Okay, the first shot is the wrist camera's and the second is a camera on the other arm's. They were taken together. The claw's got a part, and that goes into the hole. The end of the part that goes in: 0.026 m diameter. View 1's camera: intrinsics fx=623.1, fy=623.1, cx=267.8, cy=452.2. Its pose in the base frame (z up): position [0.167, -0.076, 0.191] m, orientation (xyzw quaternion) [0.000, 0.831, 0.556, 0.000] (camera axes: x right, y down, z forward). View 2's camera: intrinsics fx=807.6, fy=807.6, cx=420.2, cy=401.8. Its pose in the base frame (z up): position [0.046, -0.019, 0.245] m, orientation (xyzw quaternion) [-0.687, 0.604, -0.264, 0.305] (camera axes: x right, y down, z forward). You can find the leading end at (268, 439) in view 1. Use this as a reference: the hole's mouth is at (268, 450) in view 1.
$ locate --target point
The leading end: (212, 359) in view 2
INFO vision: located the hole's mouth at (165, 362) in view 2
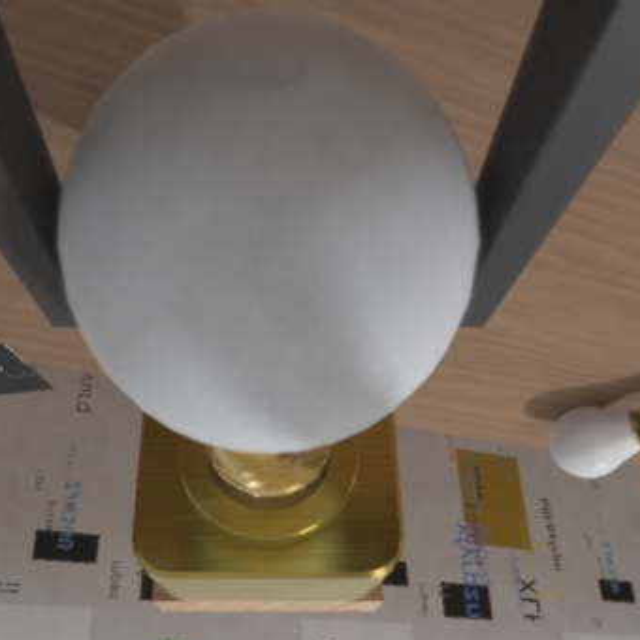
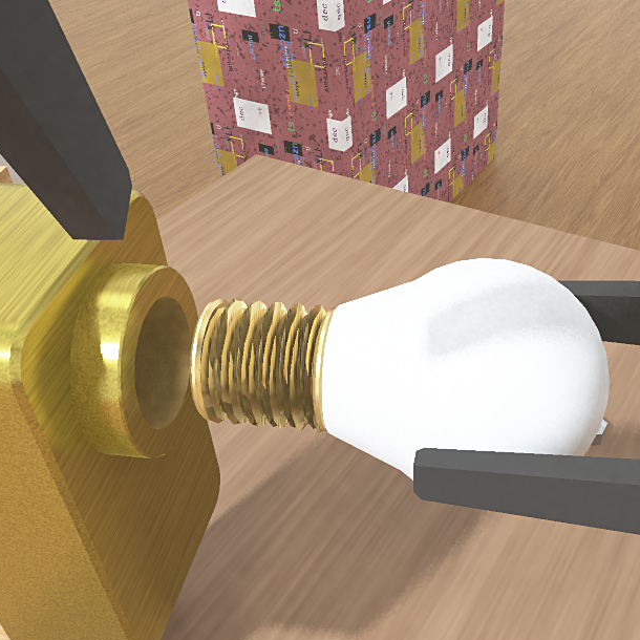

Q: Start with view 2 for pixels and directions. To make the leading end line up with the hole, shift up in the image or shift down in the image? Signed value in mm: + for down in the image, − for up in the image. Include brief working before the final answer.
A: Leading end at (212, 359), hole at (165, 362)
Gap along the axis ≈ 10.4 mm
Pushed straight in, it lands at (163, 355)
Its miss has a component of 7.0 px up in the image
Scale that way ≈ 4.85 px/mm
Offset = 7.0 / 4.85 = 1.4 mm
Answer: 1.4
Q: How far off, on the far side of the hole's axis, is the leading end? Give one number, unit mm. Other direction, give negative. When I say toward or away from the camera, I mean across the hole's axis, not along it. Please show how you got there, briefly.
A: View 2: leading end at (212, 359), hole at (165, 362)
View 1: leading end at (268, 439), hole at (268, 450)
Let g be the gap along the axis, d the offset away from view 2's camera, and s the offset downward in view 2
s ≈ -1.5 mm
In view 2 it looks 9.1 mm out along the axis: 0.92 g + 0.4 d = 9.1
In view 1 it looks -0.1 mm across the axis (right is positive): -0.75 d + 0.66 s = -0.1
Solving: g = 10.4 mm, d = -1.2 mm
Answer: -1.2
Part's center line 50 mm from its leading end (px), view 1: (268, 283)
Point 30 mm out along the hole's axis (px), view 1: (268, 384)
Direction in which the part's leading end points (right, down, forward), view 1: [0.00, 0.38, 0.92]
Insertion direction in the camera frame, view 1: [0.00, 0.38, 0.92]
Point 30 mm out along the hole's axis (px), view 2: (306, 374)
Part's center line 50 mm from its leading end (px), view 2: (456, 379)
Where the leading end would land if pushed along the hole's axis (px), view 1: (268, 458)
